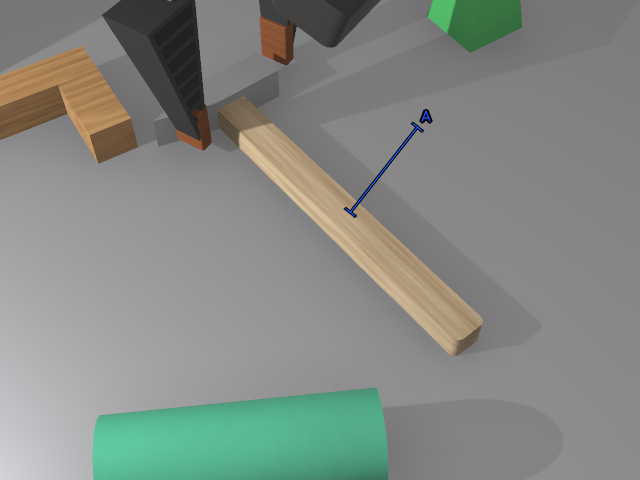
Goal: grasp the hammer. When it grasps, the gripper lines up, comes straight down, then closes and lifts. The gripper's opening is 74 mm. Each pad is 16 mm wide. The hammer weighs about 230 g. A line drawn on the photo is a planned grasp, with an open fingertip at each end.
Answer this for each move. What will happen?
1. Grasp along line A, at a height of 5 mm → A finger hits the hammer on the way in.
